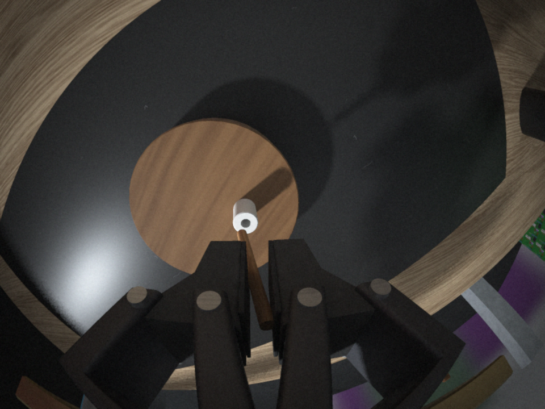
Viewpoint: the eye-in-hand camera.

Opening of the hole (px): [245, 223]
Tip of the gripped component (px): [241, 233]
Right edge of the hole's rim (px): [250, 223]
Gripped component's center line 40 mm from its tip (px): [261, 305]
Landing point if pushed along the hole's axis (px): [241, 225]
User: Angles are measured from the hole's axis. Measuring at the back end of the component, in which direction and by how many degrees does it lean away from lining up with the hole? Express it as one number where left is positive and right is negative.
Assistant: -6°
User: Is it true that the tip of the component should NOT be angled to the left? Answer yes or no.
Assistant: yes
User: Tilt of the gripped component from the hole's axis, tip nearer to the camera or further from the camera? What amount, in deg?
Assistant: Further, 4°
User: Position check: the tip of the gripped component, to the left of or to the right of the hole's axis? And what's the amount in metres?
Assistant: Left, 0.002 m
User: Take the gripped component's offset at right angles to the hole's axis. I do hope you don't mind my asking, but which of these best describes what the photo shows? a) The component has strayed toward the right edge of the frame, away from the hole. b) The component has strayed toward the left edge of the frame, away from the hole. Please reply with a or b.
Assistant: b
